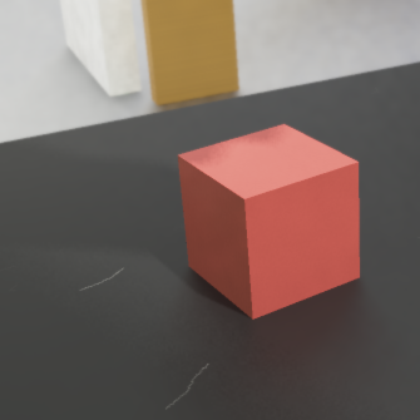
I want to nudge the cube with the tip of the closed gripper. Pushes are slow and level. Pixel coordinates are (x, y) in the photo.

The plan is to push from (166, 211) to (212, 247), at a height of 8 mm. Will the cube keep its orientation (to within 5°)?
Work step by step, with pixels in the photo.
In the photo, it goes mostly right.
The center of mass is at (269, 216). Projected to the push's height, it's at (271, 251).
The push's line passes below the center of mass.
Pushing right, below the center of mass, turns it counterclockwise.
Answer: No.
